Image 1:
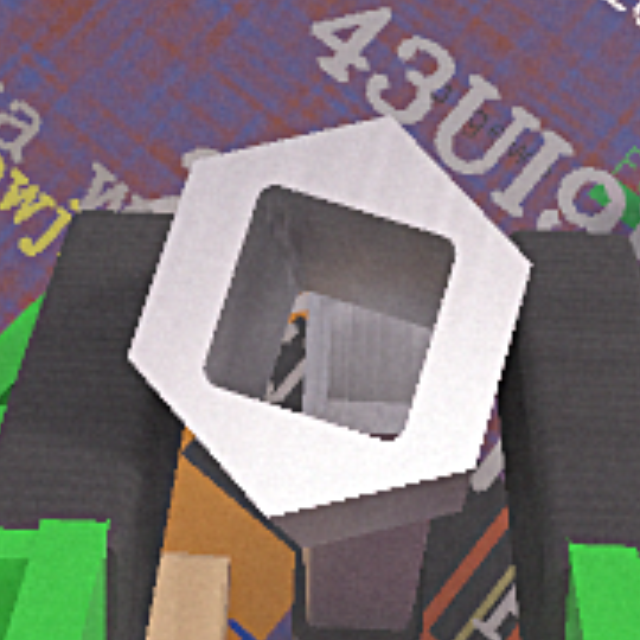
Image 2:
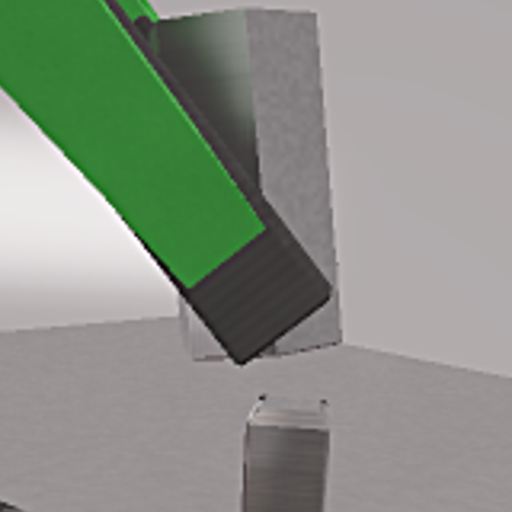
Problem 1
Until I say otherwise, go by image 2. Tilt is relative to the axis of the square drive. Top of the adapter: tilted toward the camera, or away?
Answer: Away
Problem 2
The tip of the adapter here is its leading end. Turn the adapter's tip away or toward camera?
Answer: away
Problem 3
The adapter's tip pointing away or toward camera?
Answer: toward
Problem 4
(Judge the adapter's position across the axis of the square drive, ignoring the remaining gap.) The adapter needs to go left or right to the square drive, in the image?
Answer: Right
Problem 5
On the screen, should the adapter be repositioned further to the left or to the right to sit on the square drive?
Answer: It should be repositioned further to the right.
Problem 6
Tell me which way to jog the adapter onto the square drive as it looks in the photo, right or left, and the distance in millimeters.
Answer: Right, 3.9 millimeters
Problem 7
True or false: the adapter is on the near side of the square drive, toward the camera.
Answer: False
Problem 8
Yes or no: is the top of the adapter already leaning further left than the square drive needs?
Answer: yes
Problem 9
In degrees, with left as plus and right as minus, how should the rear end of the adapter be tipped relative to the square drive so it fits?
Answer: -9°
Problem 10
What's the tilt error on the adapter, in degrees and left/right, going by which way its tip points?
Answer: 9° right
